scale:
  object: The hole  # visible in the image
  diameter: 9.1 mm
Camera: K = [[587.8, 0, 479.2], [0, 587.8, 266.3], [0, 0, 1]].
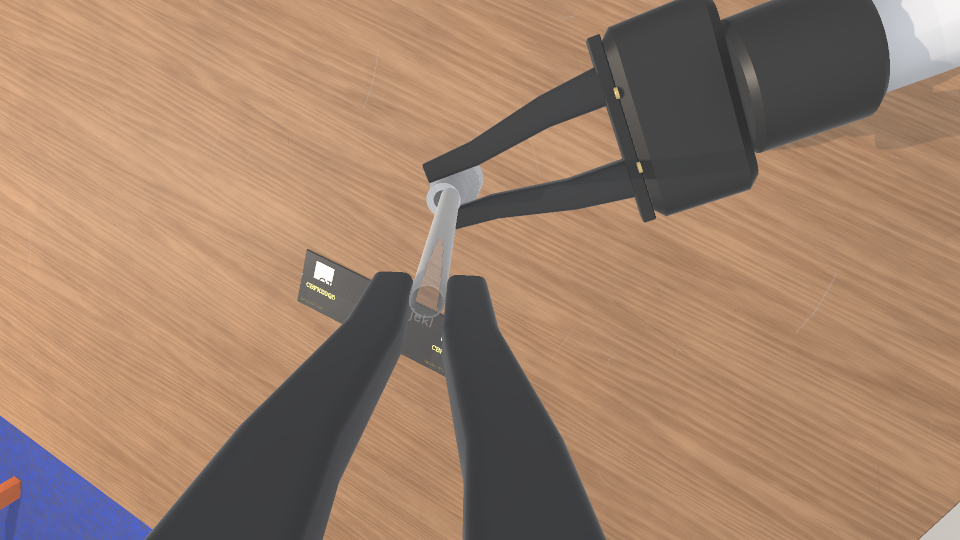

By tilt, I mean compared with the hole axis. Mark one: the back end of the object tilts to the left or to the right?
right
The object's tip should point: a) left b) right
b
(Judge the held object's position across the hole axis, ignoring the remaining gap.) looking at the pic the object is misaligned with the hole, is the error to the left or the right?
to the right
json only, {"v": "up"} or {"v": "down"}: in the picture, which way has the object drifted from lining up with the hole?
{"v": "up"}
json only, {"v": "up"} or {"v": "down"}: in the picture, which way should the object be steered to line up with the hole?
{"v": "down"}
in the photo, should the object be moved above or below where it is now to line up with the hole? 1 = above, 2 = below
2
